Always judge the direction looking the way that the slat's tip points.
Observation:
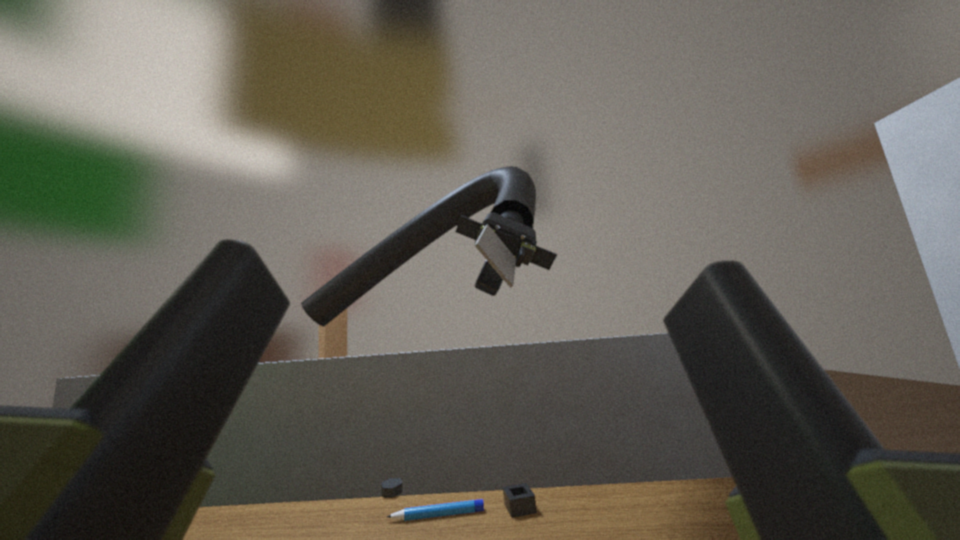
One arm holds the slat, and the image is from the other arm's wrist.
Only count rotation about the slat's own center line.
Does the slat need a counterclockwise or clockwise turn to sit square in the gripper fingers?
clockwise

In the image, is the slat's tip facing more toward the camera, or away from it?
toward
